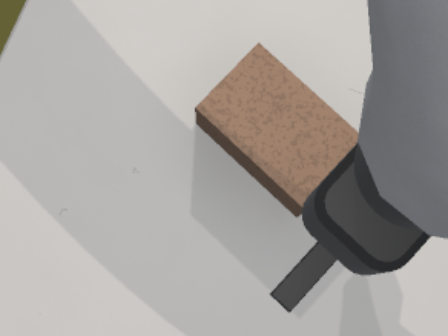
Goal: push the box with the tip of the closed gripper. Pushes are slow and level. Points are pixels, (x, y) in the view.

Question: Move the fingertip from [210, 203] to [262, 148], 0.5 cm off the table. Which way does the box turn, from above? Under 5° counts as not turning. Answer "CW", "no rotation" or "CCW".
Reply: no rotation
